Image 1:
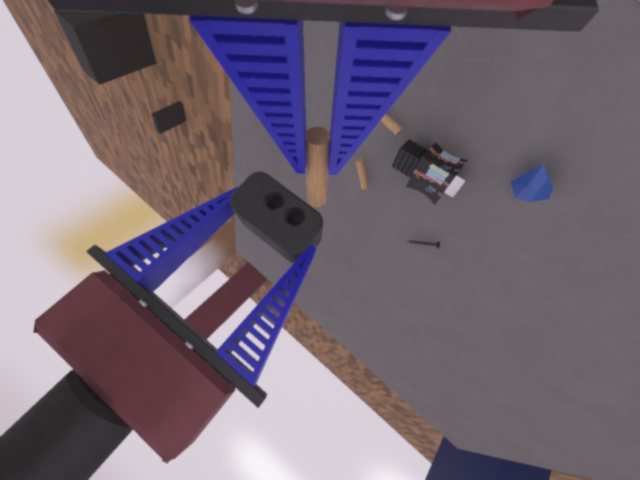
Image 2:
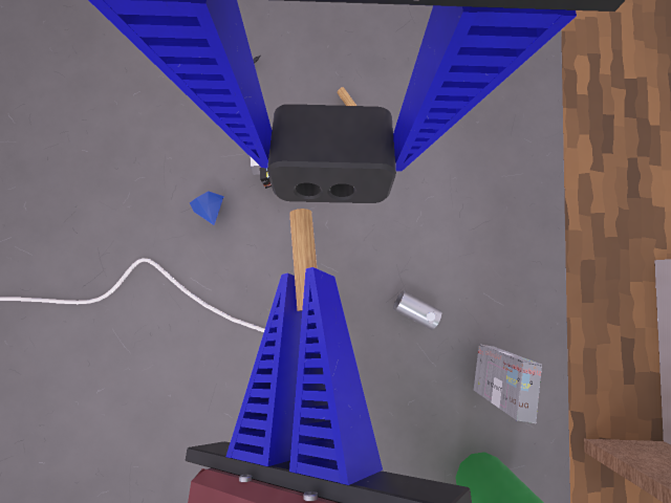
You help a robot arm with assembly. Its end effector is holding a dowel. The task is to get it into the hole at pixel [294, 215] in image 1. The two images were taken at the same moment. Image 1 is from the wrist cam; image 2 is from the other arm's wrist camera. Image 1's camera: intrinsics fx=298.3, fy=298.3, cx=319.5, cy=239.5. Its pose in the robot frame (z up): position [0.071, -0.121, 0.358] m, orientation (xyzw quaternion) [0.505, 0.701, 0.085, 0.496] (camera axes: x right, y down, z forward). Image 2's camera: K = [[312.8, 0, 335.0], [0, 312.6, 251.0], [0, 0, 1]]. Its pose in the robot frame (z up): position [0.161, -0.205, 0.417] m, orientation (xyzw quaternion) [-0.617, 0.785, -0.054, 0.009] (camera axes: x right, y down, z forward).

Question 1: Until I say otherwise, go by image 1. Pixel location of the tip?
(316, 199)
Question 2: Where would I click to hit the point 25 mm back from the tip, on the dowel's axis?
(317, 172)
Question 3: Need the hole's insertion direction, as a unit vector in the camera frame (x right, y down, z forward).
[-0.02, 0.27, 0.96]
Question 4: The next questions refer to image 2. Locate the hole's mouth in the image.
(307, 191)
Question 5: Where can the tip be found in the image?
(300, 212)
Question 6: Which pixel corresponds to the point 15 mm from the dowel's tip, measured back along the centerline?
(303, 240)
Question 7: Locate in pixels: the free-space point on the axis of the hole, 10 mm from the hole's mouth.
(307, 209)
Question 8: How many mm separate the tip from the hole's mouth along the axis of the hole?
3.2 mm
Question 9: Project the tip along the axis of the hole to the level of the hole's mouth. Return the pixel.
(301, 207)
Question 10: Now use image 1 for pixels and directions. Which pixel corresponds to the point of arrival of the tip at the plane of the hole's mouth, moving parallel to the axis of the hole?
(316, 201)
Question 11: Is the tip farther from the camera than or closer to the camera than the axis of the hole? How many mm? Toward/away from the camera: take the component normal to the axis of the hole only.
8.5 mm farther
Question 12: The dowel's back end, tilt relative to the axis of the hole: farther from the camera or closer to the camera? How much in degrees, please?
11.3° farther
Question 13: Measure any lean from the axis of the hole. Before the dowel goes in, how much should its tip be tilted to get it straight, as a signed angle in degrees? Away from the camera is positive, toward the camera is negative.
+11.3°
